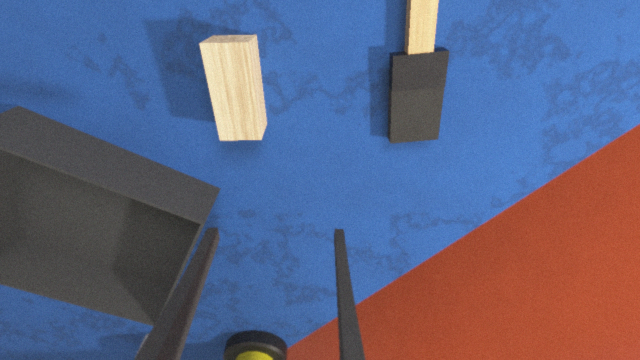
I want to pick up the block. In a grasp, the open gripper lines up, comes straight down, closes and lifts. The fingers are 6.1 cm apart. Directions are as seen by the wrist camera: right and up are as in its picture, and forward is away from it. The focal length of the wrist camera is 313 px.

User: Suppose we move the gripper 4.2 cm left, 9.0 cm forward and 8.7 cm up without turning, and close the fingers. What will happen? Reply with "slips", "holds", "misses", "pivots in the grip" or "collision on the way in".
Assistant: holds

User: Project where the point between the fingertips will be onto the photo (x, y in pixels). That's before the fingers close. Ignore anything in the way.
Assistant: [240, 107]
